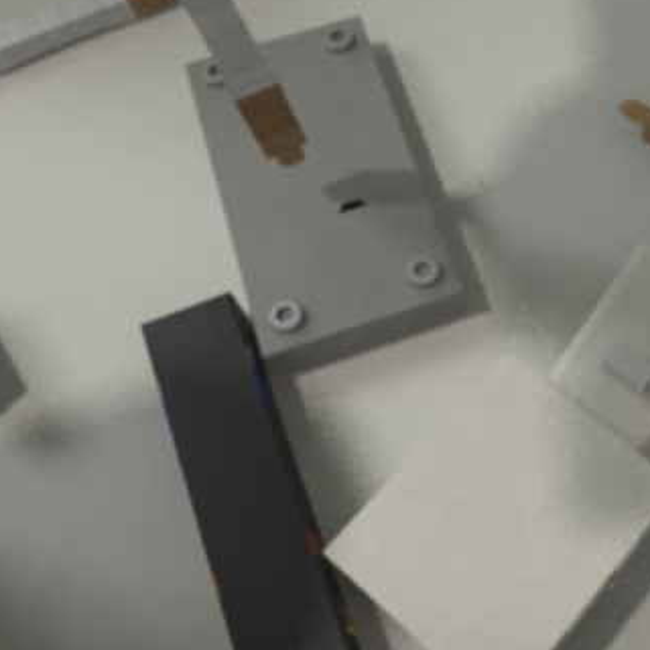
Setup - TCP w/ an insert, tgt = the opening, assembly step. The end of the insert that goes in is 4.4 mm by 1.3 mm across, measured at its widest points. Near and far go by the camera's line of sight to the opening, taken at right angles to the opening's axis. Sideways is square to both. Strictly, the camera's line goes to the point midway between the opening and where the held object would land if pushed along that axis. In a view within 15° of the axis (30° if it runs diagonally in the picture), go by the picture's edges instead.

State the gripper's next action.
Swing the insert's top 2° right and 4° farther from the camera, pivoting on its lower end. Turn it 7° clockwise, as seen from its top. Move the insert 0.63 cm right and 0.65 cm closer to the camera. Then guide it straight in.

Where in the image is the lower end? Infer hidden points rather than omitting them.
(294, 162)

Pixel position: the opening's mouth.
(352, 205)

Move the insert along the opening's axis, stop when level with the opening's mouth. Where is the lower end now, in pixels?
(306, 189)

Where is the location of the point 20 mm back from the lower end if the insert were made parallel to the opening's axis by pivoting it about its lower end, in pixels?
(260, 85)

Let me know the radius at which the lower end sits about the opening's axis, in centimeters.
0.91
